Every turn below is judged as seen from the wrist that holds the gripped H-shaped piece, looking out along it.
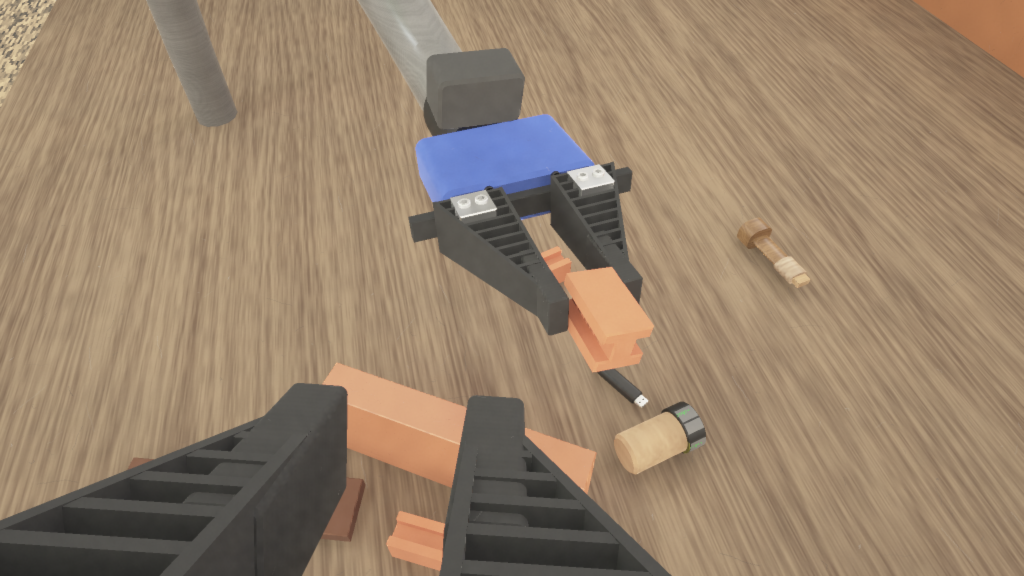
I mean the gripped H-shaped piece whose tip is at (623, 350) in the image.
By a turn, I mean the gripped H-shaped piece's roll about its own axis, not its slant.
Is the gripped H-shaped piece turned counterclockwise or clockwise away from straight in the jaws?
counterclockwise
